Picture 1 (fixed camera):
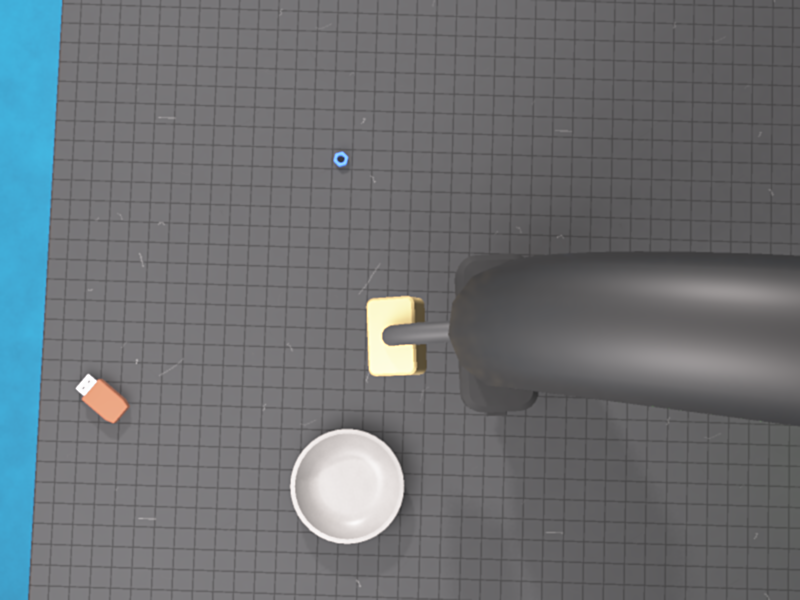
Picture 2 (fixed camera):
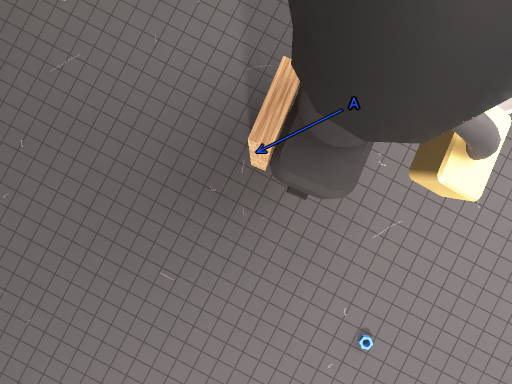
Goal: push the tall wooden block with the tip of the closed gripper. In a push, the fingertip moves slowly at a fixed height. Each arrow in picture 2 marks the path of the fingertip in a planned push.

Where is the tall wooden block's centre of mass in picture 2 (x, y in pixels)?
[272, 127]
